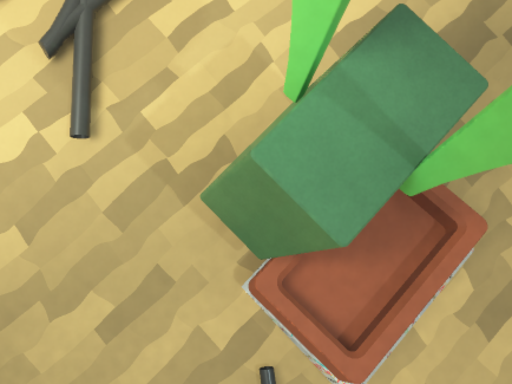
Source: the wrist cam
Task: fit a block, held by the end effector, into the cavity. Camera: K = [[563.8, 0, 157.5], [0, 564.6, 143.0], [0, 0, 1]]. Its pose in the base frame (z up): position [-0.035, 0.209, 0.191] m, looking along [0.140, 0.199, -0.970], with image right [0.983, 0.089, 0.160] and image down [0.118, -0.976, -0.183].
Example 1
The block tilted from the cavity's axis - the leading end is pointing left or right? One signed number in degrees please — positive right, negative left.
-6

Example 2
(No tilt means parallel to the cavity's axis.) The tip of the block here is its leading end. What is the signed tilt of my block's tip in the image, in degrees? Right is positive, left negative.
-6°

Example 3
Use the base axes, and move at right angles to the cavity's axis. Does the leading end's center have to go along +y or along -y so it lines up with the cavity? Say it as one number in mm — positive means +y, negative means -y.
-24.3

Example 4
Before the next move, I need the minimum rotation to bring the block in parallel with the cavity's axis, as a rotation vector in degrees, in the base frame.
[-5, -6, 0]

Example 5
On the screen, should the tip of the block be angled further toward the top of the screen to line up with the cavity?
No

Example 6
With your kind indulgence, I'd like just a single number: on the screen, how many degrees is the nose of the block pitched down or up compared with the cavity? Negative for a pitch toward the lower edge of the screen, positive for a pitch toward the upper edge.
+6°

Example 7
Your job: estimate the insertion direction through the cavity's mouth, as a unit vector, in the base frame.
[0.16, -0.14, -0.98]

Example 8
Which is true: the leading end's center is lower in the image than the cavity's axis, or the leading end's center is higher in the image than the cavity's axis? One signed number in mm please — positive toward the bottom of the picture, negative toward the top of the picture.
-27.1

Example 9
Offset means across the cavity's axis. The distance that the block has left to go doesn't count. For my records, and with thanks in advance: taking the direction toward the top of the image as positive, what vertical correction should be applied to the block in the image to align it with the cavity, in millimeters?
-27.1 mm

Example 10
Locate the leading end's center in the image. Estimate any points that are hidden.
[285, 170]

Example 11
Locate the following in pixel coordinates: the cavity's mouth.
[373, 253]

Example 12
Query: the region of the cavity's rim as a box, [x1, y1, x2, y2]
[280, 162, 463, 355]

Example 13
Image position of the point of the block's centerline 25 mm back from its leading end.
[313, 153]

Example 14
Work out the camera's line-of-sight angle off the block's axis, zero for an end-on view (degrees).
22

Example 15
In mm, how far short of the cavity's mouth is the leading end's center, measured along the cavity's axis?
3.2 mm

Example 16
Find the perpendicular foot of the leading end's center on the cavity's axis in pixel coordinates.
[377, 251]

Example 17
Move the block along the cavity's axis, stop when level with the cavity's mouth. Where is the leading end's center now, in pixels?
[283, 173]
